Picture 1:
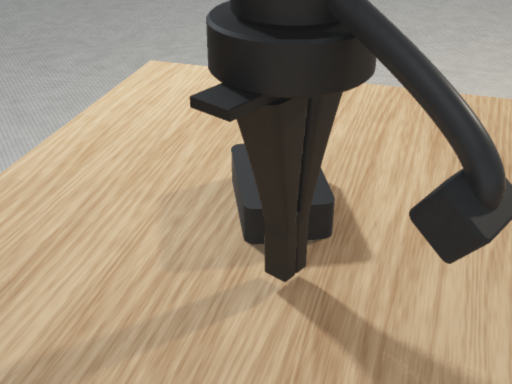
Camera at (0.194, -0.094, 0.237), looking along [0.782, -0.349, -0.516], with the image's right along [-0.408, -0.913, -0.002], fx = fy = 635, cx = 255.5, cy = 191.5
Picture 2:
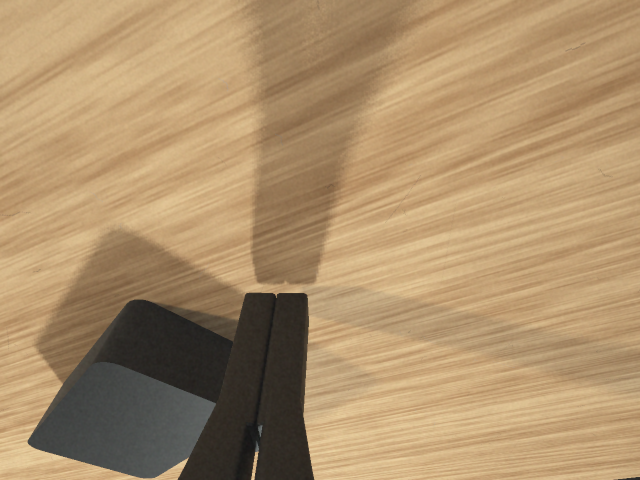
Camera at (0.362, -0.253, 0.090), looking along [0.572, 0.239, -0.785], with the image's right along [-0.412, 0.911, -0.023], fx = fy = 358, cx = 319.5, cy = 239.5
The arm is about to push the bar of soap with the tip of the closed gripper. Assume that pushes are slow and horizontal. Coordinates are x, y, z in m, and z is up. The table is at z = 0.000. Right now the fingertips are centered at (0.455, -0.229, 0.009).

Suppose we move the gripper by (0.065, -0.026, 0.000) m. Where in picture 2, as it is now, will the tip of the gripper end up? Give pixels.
(168, 381)

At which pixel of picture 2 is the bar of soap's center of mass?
(143, 400)

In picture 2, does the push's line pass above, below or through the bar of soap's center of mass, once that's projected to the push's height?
Through it

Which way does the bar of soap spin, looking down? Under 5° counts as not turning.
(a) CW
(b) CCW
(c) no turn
c

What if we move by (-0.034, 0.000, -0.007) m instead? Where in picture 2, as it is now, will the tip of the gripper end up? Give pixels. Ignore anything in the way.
(319, 223)
